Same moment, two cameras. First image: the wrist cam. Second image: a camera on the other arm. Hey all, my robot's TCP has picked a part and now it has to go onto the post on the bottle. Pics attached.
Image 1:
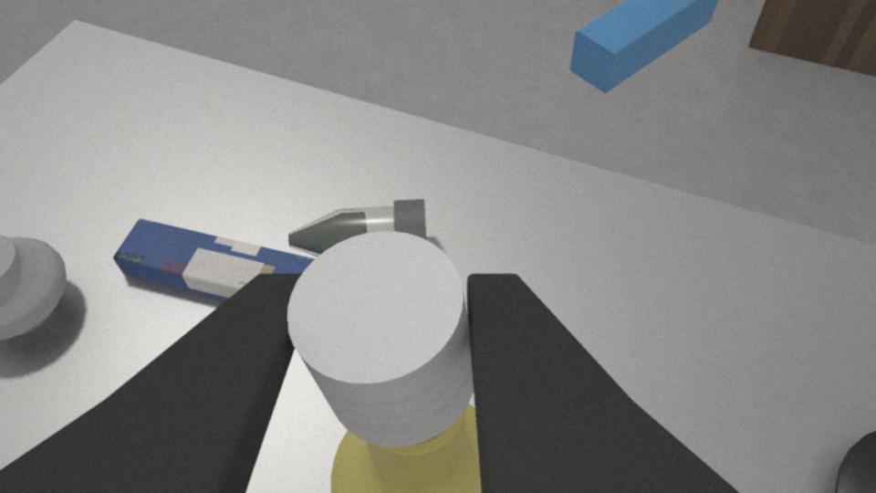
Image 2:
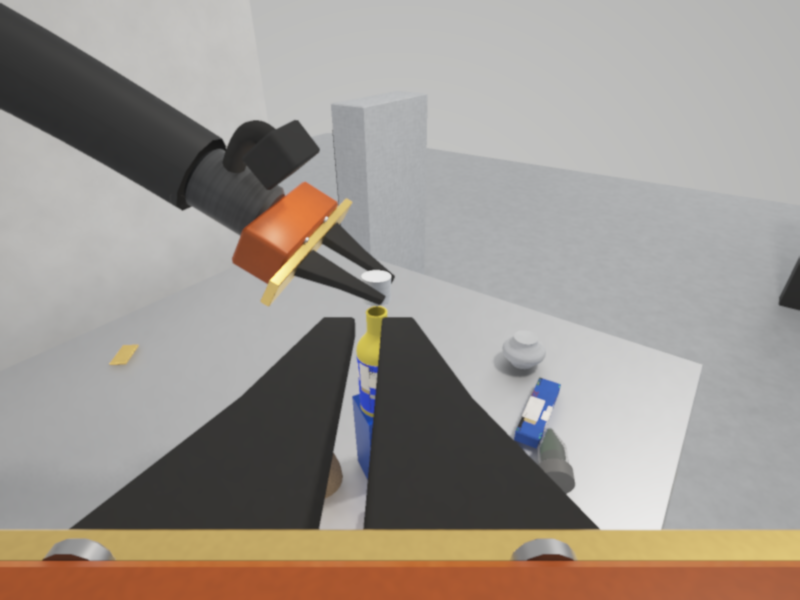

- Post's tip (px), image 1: (411, 401)
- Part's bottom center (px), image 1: (401, 374)
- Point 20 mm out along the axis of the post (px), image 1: (403, 332)
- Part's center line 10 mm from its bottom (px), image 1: (387, 336)
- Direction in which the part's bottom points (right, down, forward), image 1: [0.13, 0.59, 0.79]
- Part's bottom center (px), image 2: (376, 300)
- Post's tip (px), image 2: (376, 311)
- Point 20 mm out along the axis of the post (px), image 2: (375, 286)
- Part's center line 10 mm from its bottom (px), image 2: (376, 286)
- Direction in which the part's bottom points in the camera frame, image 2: [-0.02, 0.90, 0.43]
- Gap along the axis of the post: 9 mm
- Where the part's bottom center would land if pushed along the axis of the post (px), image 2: (376, 310)
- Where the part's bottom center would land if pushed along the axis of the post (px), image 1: (405, 402)
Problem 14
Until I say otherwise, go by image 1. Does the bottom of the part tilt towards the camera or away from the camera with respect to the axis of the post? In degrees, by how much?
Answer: 1.3° towards
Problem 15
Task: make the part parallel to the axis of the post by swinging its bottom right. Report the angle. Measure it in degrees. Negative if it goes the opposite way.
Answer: -6.0
